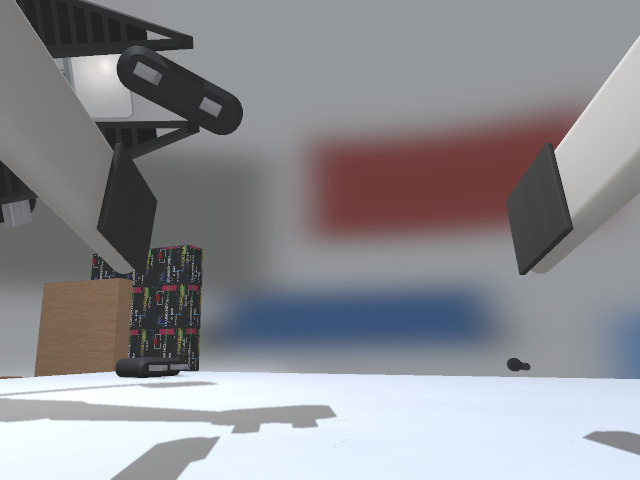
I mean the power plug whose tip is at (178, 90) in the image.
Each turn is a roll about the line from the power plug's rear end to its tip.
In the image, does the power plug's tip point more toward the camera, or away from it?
toward
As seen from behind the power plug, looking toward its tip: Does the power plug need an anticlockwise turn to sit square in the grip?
no
